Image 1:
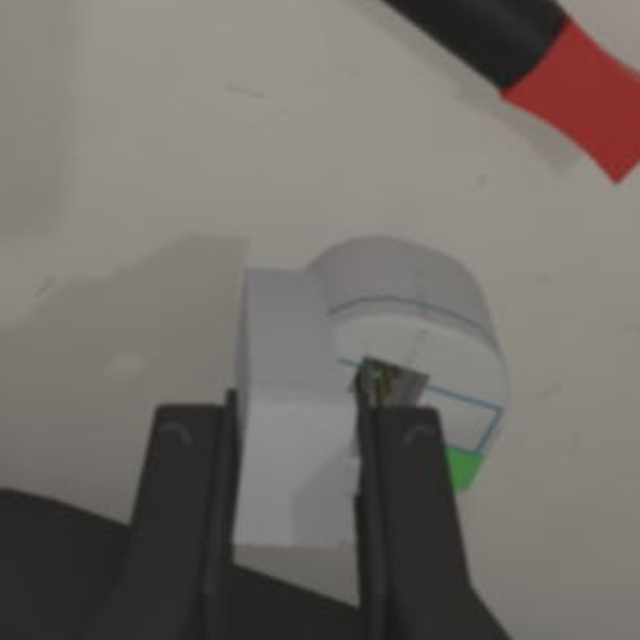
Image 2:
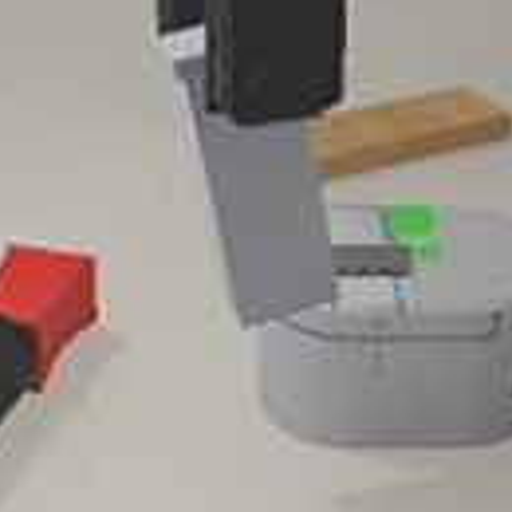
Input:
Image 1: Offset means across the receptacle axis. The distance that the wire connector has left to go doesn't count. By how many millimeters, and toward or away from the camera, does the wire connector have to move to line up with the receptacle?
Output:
15.1 mm away from the camera.
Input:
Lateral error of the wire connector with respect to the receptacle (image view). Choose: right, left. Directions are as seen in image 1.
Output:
Left
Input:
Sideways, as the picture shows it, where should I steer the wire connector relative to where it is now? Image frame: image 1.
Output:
Further right
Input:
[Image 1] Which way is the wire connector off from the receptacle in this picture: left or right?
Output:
left
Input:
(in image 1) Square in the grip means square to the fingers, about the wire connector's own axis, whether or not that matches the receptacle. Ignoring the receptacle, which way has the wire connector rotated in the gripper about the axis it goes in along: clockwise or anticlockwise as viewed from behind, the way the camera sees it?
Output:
clockwise
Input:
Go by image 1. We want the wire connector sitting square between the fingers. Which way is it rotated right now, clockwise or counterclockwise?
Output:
Right now it's rotated clockwise, by 5.9°.
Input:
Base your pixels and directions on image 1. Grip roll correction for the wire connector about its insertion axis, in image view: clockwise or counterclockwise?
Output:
counterclockwise
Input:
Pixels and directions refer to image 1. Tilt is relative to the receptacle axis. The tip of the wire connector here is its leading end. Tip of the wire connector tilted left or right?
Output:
Left
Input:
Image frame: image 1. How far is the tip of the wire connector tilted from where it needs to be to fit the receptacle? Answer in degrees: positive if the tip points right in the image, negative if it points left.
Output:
-5.2°
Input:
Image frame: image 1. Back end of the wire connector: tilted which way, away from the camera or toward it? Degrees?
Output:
Toward the camera, 10.3°
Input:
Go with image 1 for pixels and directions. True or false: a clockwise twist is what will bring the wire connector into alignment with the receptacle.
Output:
True
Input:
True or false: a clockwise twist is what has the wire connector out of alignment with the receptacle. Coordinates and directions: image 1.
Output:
False
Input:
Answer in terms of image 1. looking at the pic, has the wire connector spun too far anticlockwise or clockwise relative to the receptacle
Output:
anticlockwise
